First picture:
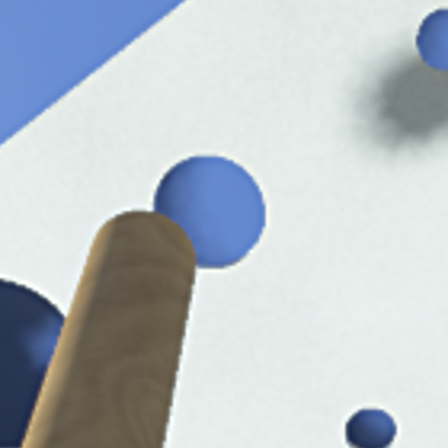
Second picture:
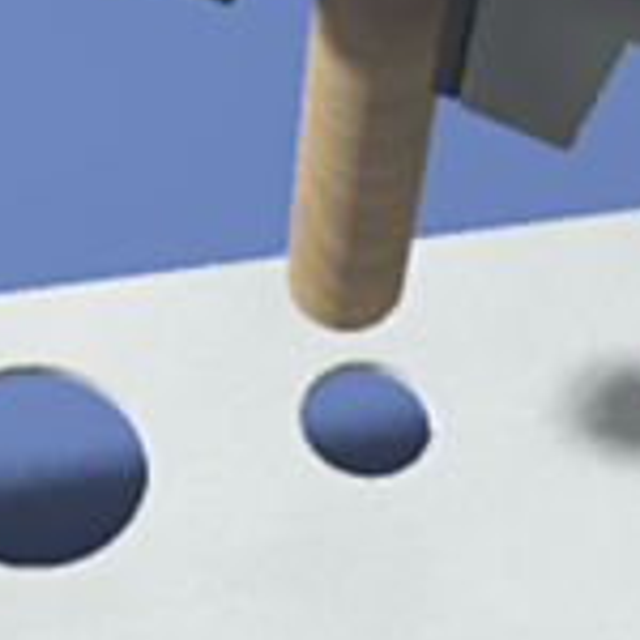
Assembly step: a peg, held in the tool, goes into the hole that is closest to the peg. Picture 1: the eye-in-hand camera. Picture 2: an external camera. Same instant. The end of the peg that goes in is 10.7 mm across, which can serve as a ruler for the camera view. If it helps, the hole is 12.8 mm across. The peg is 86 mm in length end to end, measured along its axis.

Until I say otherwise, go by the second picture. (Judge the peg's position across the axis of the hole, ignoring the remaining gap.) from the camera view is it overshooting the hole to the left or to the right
to the left
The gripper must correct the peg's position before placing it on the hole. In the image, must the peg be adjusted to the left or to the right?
To the right
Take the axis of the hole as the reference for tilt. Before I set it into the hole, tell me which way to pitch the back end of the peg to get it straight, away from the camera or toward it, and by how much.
Away from the camera by 8°
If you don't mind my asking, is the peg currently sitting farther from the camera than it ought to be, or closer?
farther
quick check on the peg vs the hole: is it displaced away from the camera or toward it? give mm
away from the camera, 1 mm
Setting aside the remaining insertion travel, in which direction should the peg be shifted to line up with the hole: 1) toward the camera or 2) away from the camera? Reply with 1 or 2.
1
